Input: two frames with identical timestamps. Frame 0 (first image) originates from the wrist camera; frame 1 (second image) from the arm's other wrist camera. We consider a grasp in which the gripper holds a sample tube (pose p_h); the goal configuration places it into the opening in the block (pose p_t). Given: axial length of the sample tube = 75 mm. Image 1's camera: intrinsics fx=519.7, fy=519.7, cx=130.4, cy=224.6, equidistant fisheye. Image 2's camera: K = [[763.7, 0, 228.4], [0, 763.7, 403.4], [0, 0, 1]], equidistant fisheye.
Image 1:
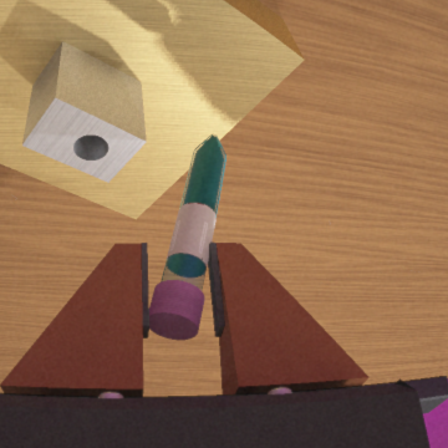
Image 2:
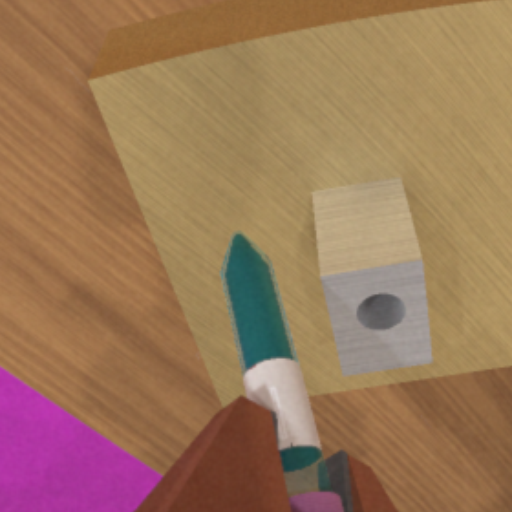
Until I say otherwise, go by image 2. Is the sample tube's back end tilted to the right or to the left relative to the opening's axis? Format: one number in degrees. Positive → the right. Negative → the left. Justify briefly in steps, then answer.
Tip at [237, 234]
50 mm back along its center line: [286, 434]
If it were straight, that would be at [232, 408]
The difference has a component of 47.3 px to the right
At about 5.51 px/mm, that's 47.3 / 5.51 = 8.6 mm
Its back end leans asin(8.6 / 50) = 10° that way, so its tip points to the left
Answer: 10
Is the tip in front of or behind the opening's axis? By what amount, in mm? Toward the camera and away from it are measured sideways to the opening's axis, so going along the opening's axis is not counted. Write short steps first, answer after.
Image 2: tip at [237, 234], opening at [381, 312]
Image 1: tip at [213, 137], opening at [91, 148]
Let g be the gap along the axis, d the offset away from image 2's camera, and s the offset to the right in image 2
s ≈ -31.9 mm
In image 2 it looks -22.2 mm out along the axis: 0.69 g + 0.72 d + 0.09 s = -22.2
In image 1 it looks -5.3 mm out along the axis: 0.68 g - 0.44 d + 0.59 s = -5.3
Solving: g = 1.6 mm, d = -28.3 mm
Answer: 28.3 mm in front
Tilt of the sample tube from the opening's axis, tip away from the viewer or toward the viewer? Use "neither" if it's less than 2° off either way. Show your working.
If it were straight, the sample tube would be seen about 37° from end-on
It's seen about 49° from end-on
Its back end leans 49 - 37 = 12° away from the viewer, so its tip points toward the viewer
Answer: toward
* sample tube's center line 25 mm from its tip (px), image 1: [203, 187]
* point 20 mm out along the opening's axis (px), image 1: [89, 190]
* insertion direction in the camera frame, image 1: [-0.04, -0.78, 0.63]
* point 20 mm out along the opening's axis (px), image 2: [390, 371]
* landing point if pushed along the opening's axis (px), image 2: [237, 230]
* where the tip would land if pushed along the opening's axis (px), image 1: [213, 134]
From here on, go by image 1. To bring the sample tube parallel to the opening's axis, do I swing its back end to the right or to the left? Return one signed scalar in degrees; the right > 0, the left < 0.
16
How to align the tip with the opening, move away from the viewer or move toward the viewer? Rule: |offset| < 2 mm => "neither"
neither
